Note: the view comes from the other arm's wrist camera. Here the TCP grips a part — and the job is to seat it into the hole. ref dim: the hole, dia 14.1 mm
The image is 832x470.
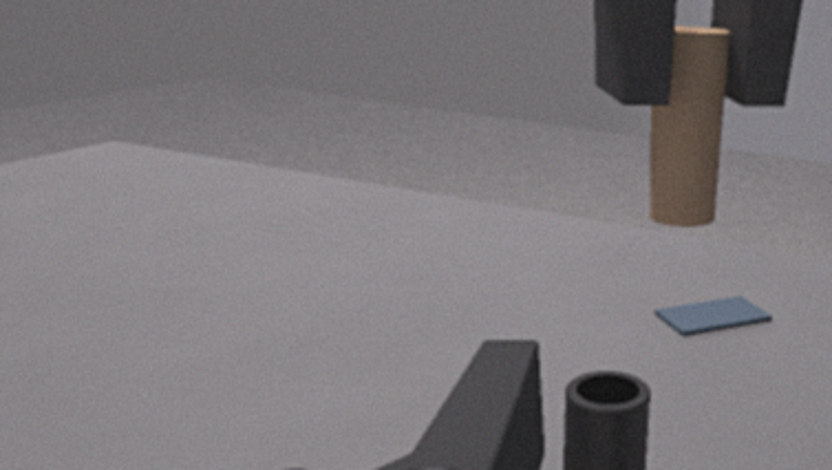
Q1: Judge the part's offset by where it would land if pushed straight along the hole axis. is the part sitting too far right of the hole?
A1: yes

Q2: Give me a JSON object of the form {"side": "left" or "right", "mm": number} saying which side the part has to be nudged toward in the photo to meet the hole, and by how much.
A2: {"side": "left", "mm": 13}

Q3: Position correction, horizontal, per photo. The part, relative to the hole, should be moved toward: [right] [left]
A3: Left

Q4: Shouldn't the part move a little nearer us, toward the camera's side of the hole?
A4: No

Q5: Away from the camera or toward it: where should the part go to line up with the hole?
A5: Away from it
